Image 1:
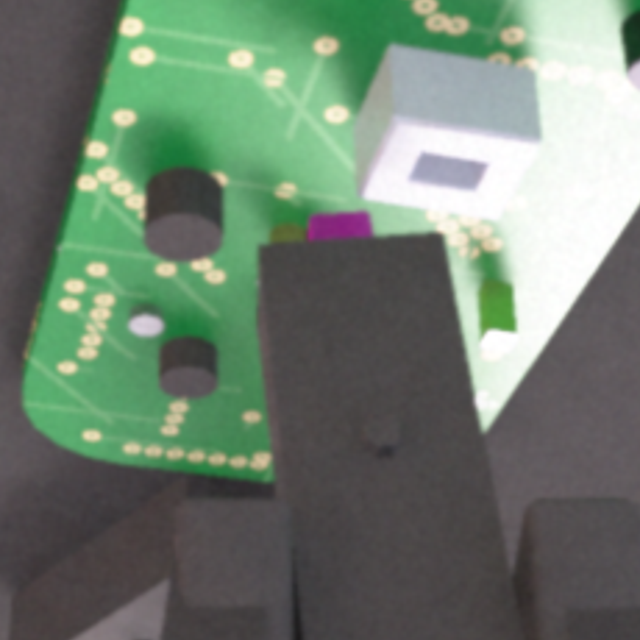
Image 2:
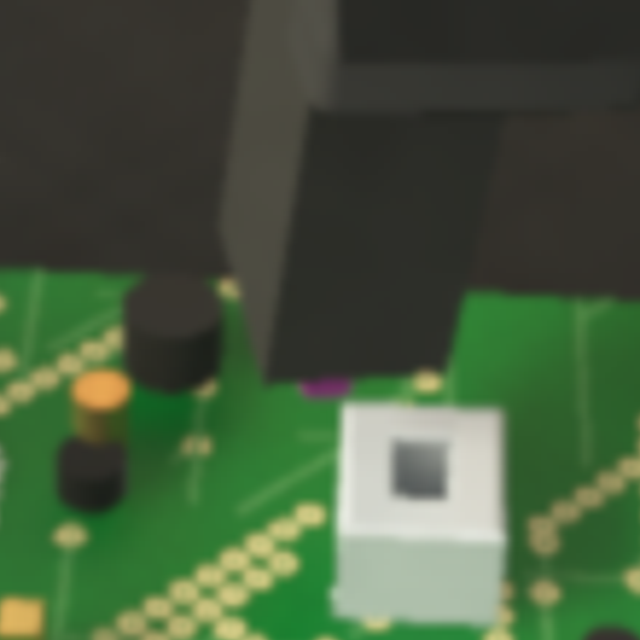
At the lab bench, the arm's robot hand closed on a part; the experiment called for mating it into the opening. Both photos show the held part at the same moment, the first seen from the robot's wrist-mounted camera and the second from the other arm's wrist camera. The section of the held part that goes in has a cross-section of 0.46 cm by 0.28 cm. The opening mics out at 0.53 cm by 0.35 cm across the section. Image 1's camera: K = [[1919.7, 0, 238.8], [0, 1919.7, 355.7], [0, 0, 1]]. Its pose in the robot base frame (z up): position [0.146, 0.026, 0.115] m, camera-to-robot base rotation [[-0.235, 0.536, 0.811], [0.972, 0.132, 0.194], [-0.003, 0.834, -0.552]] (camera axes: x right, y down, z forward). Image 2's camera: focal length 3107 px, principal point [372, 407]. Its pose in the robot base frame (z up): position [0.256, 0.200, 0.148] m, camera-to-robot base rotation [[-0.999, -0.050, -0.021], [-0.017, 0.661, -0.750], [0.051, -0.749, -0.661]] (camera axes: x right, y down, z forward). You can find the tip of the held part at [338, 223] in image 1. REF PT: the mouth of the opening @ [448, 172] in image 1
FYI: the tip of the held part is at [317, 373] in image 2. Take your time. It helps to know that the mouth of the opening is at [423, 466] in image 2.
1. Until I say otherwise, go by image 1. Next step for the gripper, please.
Tilt the part's rear end 5 deg left and 4 deg farther from the camera, pivoting on its tip. Roll it 14 deg clockwise, as seen from its rear end. Move the part 8.3 mm right and 3.9 mm closer to the camera. Then guide it straight in.
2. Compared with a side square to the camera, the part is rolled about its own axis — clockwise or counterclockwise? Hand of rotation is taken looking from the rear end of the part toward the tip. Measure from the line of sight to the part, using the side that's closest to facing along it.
clockwise
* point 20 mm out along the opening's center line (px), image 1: [465, 403]
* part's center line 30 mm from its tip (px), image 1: [390, 564]
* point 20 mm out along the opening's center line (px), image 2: [446, 194]
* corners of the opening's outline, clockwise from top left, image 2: [394, 434], [453, 437], [453, 498], [393, 495]
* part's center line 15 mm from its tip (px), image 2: [351, 186]
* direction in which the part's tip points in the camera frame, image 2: [-0.14, 0.70, 0.70]
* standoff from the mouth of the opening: 1.1 mm
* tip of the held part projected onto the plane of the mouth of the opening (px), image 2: [317, 387]
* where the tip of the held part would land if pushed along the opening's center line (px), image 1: [338, 211]
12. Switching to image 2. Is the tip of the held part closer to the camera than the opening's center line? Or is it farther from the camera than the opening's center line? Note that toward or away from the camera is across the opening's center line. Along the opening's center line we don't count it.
farther
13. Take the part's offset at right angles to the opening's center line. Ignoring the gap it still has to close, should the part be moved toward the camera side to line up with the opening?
Yes
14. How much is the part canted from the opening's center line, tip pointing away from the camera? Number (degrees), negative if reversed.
+4
